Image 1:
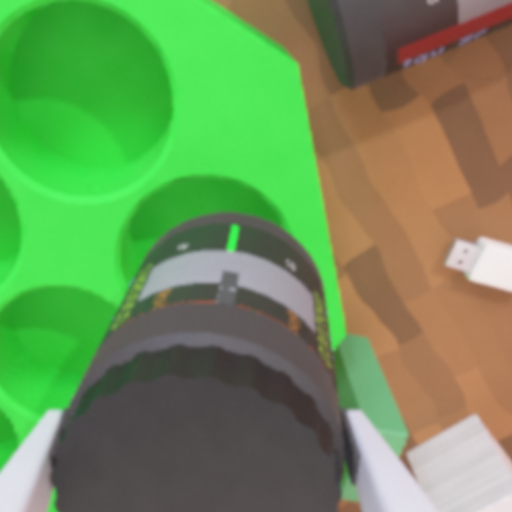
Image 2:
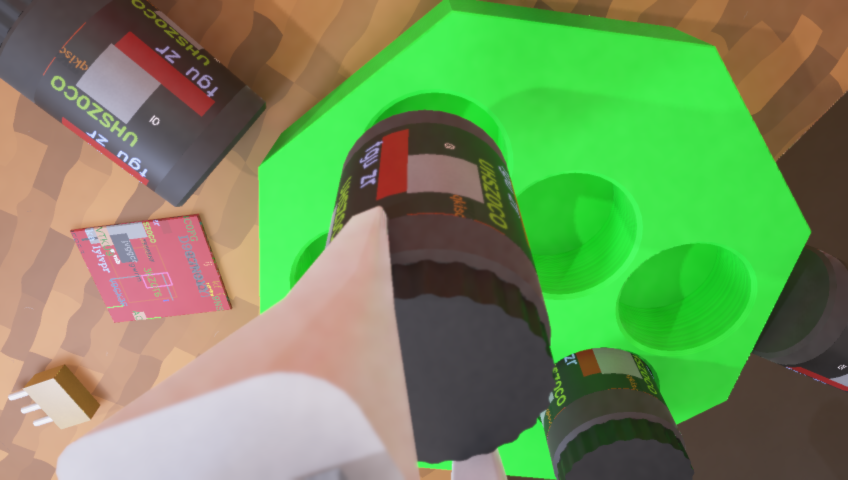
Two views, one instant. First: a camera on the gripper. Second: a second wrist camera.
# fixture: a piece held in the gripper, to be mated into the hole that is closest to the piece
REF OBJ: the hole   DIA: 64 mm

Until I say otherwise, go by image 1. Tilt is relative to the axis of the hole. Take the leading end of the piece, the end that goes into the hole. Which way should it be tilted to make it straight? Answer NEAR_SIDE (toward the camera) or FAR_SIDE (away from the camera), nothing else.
NEAR_SIDE
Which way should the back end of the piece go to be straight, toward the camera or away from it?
Away from the camera, by 2°.
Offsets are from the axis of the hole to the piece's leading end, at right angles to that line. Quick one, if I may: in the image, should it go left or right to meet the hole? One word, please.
left
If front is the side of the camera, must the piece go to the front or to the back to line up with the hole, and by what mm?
To the back, 1.0 mm.
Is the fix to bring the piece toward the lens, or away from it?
Away from the lens, 1.0 mm.
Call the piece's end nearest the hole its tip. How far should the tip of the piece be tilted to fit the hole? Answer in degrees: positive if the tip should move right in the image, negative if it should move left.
-6°
